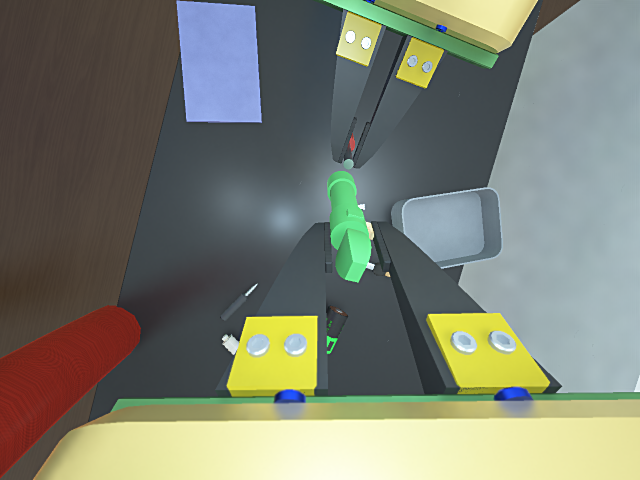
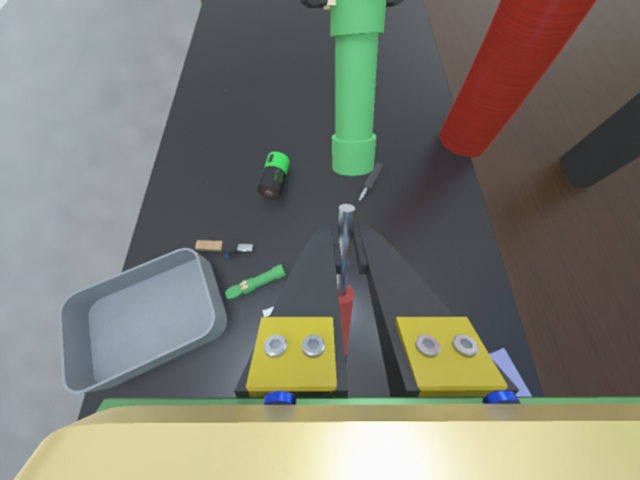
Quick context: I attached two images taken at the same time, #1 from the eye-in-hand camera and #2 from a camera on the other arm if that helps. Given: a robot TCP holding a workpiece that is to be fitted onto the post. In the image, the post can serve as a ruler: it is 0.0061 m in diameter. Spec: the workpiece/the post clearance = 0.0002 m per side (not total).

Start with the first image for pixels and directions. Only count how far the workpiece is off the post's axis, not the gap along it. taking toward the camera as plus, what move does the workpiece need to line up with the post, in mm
+6.9 mm
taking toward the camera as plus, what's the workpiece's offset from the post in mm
-6.9 mm
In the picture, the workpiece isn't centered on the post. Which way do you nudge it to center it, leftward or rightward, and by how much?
Rightward, 5.6 mm
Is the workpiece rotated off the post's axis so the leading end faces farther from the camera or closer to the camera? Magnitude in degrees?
Closer, 1 degree
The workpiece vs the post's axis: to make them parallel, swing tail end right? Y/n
No
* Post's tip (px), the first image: [348, 164]
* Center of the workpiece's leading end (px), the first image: [340, 184]
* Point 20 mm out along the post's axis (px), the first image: [350, 175]
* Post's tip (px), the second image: [346, 207]
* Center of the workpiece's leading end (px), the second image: [352, 168]
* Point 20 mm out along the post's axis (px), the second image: [350, 156]
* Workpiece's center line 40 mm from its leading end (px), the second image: [356, 35]
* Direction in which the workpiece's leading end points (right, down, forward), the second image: [0.05, 0.81, 0.59]
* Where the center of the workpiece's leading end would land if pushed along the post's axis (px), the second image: [350, 197]
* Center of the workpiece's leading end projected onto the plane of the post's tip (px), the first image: [340, 176]
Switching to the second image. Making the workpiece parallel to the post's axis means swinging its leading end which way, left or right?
Left
